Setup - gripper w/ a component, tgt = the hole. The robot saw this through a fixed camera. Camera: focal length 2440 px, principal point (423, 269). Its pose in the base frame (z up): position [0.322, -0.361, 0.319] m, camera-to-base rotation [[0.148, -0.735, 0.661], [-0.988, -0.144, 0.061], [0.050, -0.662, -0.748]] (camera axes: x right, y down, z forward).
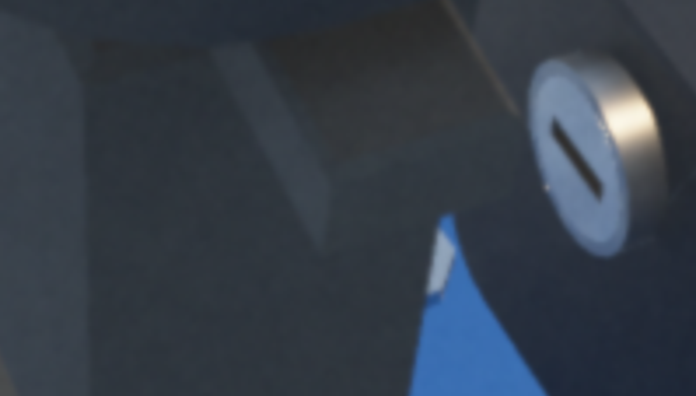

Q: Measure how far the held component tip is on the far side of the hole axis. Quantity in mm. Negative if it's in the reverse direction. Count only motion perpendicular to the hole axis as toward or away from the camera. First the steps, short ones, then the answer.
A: Tip at (446, 246), hole at (577, 159)
Gap along the axis ≈ 14.1 mm
Pushed straight in, it lands at (597, 195)
Its miss has a component of 8.1 px towards the camera
Scale that way ≈ 4.75 px/mm
Offset = 8.1 / 4.75 = 1.7 mm
Answer: -1.7
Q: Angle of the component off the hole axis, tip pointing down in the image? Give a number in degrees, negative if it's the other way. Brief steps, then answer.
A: Tip at (446, 246)
10 mm back along its center line: (339, 289)
If it were straight, that would be at (335, 283)
The difference has a component of 6.9 px down in the image
At about 12.5 px/mm, that's 6.9 / 12.5 = 0.6 mm
Its tail end leans asin(0.6 / 10) = 3° that way, so its tip points up in the image
Answer: -3
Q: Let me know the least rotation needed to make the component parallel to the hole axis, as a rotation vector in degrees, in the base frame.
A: [0, 0, -4]
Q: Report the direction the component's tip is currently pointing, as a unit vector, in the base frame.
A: [0.63, -0.78, 0.00]
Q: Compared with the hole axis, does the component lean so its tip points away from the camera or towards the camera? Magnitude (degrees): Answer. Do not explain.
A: 3° away
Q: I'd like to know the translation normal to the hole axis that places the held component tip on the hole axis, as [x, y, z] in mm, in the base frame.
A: [3.1, 2.1, 0.8]
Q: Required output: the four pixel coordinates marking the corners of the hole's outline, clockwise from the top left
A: (553, 114), (604, 185), (601, 205), (550, 134)
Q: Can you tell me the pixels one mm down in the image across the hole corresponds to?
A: 11.9
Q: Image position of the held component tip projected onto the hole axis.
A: (426, 208)
